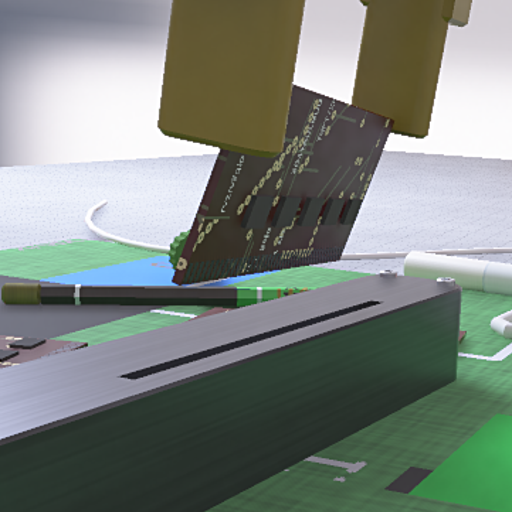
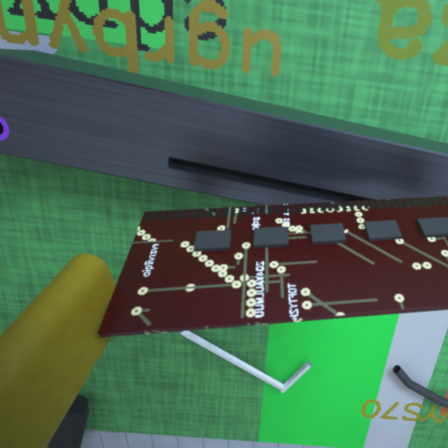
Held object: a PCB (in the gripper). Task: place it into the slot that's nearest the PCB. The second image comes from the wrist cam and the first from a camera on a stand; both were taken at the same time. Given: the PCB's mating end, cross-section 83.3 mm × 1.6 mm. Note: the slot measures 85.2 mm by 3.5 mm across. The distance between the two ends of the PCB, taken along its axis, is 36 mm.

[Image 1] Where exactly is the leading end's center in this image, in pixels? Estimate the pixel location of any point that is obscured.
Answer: x=272, y=269
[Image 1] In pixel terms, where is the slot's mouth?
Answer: x=275, y=332
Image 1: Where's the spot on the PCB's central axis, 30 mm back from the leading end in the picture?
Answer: x=327, y=127
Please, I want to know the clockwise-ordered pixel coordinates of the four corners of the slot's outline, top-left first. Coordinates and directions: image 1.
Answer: x=118, y=376, x=370, y=300, x=383, y=302, x=134, y=379
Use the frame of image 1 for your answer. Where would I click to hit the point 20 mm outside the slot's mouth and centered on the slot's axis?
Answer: x=277, y=234
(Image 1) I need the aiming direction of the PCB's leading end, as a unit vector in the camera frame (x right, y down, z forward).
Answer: [-0.38, 0.91, 0.16]
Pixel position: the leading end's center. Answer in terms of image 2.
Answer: x=301, y=205
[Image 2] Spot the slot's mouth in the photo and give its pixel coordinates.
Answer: x=306, y=190
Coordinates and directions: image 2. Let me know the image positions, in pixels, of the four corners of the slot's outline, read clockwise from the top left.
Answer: x=169, y=156, x=436, y=211, x=433, y=221, x=168, y=167
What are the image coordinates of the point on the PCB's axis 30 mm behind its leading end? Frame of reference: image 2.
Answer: x=311, y=295
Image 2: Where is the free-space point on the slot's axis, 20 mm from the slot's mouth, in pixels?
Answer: x=306, y=216
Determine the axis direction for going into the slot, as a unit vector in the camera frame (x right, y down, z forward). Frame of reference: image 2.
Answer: [-0.01, -0.38, 0.92]
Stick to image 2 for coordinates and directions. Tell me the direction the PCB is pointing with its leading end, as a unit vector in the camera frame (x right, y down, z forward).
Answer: [-0.10, -0.65, 0.75]
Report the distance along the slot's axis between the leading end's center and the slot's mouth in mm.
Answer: 13 mm
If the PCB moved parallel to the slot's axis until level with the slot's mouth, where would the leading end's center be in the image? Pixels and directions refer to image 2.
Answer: x=301, y=189
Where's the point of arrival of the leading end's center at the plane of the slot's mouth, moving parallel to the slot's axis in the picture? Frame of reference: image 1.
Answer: x=270, y=334
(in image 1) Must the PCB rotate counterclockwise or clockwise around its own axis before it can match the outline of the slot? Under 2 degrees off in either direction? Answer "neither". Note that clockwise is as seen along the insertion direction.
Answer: Clockwise
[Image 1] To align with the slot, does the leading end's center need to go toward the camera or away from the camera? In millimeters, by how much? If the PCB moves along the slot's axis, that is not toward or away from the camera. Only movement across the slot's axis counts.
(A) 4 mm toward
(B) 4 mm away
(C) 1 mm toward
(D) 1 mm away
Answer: D
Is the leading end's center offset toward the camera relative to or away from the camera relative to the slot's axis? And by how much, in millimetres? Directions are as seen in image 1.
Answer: Toward, 1 mm
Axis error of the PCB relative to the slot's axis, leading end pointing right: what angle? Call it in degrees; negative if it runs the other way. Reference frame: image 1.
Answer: -18.9
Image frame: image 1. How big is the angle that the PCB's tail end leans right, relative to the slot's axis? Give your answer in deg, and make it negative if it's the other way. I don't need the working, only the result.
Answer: 18.9
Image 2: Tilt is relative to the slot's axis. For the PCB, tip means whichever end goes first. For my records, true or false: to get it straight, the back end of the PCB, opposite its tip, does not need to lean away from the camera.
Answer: True
